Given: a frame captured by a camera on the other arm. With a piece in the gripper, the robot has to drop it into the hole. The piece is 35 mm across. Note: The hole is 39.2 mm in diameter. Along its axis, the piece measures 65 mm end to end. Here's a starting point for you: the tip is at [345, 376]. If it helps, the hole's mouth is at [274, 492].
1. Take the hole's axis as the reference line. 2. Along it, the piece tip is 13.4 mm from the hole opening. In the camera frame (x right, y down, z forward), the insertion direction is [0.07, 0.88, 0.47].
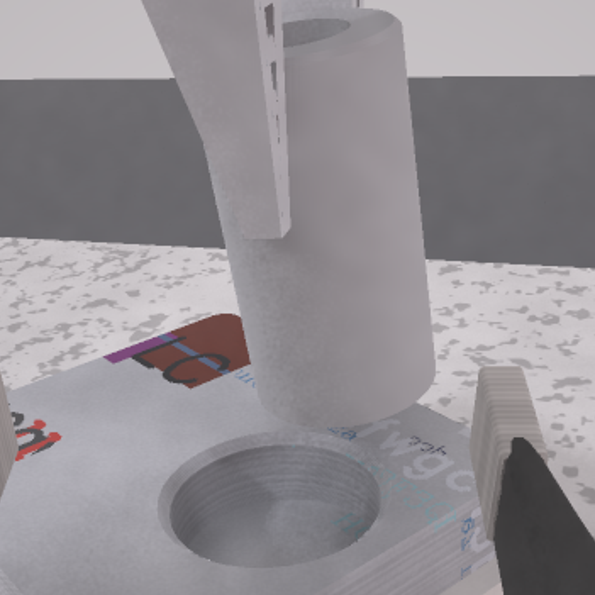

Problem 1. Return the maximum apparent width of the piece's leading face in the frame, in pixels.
180
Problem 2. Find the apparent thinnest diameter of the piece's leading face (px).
93
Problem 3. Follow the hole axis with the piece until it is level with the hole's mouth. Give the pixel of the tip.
[349, 434]
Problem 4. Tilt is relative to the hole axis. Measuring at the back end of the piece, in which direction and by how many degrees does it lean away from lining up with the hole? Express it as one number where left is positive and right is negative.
+5°
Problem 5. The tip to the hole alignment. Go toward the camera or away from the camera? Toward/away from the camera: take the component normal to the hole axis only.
Toward
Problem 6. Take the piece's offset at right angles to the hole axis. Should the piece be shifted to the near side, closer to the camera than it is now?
Yes
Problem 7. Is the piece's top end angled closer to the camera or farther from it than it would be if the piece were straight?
It's angled closer to the camera.
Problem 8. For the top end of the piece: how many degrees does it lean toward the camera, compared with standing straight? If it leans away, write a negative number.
+3°
